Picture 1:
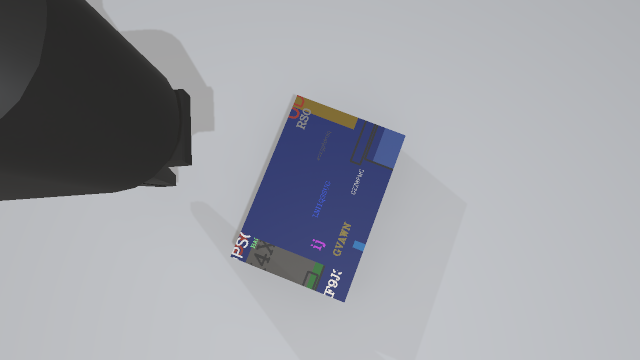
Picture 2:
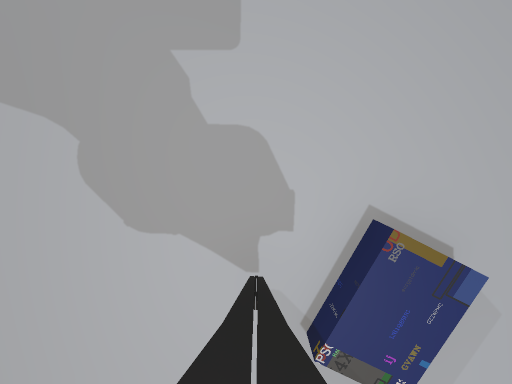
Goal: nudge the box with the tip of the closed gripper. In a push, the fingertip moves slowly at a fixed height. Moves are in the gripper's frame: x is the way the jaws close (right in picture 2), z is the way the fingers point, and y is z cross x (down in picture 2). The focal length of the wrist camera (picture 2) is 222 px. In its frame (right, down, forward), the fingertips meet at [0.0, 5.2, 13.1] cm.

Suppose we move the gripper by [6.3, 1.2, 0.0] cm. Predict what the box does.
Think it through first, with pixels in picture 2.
The push goes from [256, 279] to [361, 301].
In picture 2, it goes mostly right.
The center of mass is at [387, 308].
The push's line passes through the center of mass.
Pushing right, through the center of mass, slides it with almost no turn.
Answer: It slides along with almost no turn.
